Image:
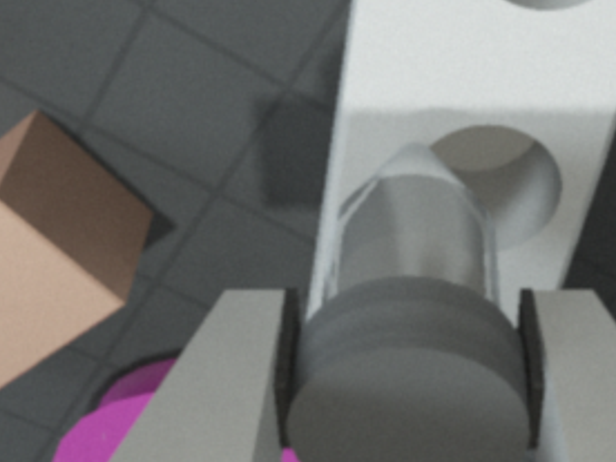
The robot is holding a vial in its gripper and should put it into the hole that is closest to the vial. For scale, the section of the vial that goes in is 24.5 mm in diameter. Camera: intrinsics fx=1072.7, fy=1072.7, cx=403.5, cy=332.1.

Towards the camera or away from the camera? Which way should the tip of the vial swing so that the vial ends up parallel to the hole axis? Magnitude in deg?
1° away
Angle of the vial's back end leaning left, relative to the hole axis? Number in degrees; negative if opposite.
1
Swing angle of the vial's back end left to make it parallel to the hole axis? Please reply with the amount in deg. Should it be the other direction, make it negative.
-1
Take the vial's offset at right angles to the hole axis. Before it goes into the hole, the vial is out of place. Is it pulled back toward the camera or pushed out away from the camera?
Pulled back
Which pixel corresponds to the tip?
(414, 158)
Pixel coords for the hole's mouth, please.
(484, 192)
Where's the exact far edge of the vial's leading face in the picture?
(415, 173)
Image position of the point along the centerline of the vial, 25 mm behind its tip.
(412, 256)
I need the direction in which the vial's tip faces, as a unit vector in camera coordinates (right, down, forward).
[0.02, -0.68, 0.73]
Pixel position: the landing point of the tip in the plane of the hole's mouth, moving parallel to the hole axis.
(414, 157)
